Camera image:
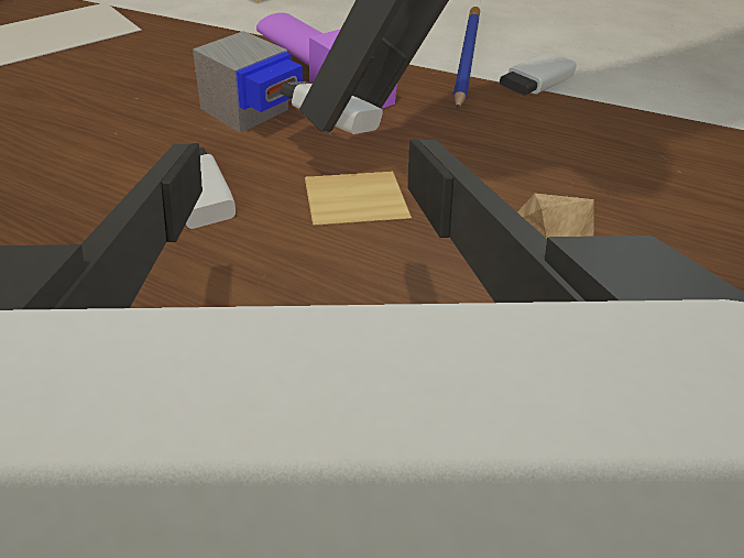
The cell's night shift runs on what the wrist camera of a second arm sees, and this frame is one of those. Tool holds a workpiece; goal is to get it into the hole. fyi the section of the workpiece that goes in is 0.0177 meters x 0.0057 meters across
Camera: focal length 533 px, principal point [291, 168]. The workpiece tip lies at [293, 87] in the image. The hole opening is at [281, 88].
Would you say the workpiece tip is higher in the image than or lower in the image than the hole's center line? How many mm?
Higher, 3 mm
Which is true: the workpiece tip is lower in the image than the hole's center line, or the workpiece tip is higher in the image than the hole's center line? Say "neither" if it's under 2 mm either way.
Higher
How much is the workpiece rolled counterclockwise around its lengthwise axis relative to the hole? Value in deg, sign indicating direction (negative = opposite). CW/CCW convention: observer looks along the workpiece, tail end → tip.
-18
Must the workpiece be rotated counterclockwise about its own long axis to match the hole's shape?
Yes
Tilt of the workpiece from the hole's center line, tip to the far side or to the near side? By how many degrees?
Near side, 1°
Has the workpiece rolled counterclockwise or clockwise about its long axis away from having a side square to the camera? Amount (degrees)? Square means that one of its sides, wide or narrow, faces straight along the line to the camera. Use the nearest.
Counterclockwise, 19°
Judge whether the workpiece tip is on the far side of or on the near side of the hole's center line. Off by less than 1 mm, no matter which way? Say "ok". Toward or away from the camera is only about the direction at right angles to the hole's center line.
Near side
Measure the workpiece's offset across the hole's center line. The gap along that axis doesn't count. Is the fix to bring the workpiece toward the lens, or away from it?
Away from the lens, 2 mm.
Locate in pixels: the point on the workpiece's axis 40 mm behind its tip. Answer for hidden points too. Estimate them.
[361, 118]
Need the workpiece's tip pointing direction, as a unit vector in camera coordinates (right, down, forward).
[-0.70, -0.41, 0.58]
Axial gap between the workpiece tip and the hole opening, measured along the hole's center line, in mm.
8 mm
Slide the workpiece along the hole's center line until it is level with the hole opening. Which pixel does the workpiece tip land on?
[281, 81]
